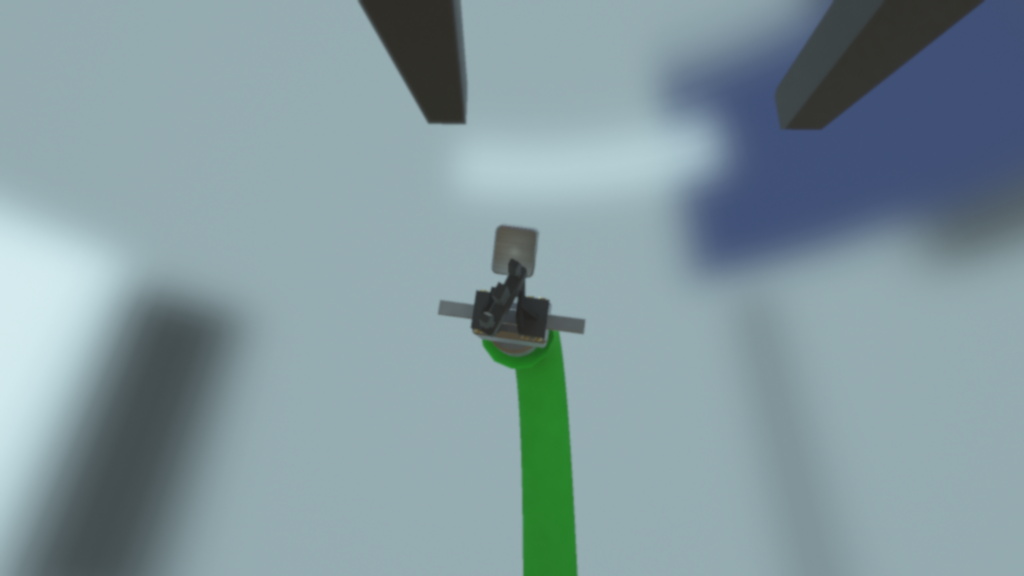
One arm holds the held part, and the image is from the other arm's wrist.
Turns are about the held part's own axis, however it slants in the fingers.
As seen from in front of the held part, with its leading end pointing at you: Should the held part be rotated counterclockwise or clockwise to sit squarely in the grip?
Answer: counterclockwise
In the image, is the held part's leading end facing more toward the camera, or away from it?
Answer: toward
